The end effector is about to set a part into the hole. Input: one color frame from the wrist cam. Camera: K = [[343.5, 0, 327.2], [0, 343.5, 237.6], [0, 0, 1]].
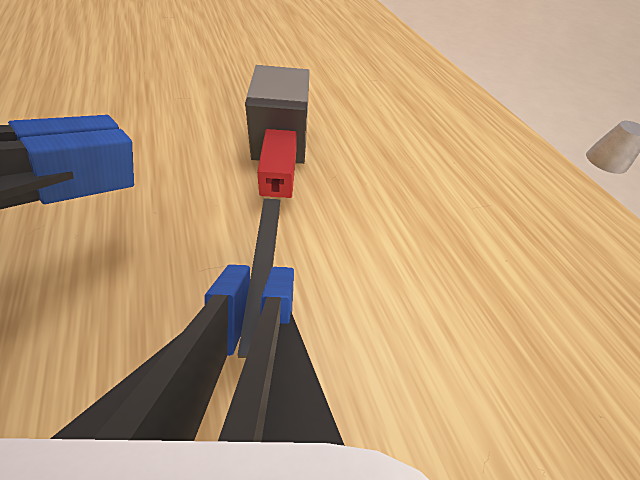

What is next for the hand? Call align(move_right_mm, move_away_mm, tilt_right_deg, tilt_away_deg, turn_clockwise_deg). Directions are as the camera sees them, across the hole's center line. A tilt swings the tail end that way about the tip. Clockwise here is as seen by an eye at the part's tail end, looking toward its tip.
align(0.0, 0.0, 0, 0, 0)
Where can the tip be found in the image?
(272, 204)
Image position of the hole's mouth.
(275, 185)
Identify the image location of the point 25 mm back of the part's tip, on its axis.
(267, 242)
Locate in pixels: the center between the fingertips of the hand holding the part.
(260, 291)
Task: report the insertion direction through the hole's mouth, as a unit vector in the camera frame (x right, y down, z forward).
[0.00, -0.77, 0.63]
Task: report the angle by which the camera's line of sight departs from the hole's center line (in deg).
43
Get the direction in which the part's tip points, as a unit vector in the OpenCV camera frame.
[0.00, -0.77, 0.63]
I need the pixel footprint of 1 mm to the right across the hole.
1.9
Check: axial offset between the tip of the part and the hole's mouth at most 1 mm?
No
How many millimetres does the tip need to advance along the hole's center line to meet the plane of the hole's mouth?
15 mm
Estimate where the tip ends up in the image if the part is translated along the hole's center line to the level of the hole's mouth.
(275, 185)
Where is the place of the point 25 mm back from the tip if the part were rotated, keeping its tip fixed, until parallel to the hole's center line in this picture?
(267, 242)
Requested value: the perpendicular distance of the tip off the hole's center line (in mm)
0
